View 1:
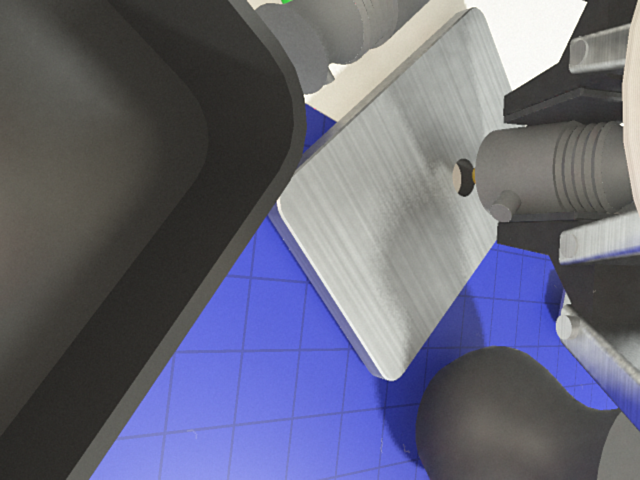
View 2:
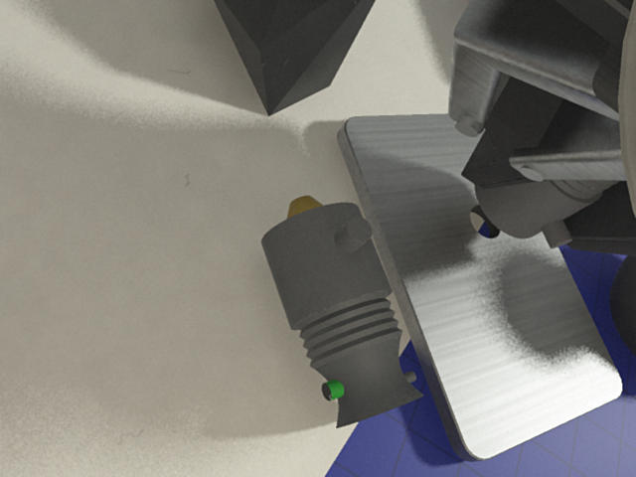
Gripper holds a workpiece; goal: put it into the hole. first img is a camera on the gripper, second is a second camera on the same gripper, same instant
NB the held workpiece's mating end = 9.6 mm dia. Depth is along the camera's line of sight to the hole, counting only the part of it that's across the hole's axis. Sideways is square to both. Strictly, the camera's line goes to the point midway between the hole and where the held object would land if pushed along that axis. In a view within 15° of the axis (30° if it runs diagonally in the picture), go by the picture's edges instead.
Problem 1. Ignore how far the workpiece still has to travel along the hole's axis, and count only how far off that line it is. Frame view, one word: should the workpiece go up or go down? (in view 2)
down
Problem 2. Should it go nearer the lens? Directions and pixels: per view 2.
Yes
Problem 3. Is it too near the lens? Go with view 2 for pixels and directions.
No
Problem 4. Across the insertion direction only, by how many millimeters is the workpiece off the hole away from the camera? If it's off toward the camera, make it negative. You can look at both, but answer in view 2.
+1 mm
